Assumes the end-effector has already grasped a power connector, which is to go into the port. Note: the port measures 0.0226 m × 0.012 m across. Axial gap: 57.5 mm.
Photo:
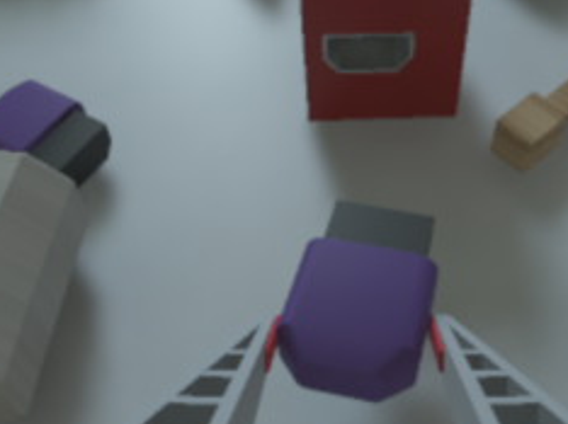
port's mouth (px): x=368, y=53
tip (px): x=384, y=225
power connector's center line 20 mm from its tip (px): x=365, y=292
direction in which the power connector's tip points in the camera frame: [0.23, -0.76, 0.61]
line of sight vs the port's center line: 40 degrees
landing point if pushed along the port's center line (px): x=367, y=58
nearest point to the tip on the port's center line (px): x=385, y=220
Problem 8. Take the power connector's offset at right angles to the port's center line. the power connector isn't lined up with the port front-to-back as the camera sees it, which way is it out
back, away from the camera
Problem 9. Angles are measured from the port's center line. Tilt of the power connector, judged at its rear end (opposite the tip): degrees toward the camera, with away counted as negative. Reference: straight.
8°
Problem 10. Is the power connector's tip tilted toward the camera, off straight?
No.
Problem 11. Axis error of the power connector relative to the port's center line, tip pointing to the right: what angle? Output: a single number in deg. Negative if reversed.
16
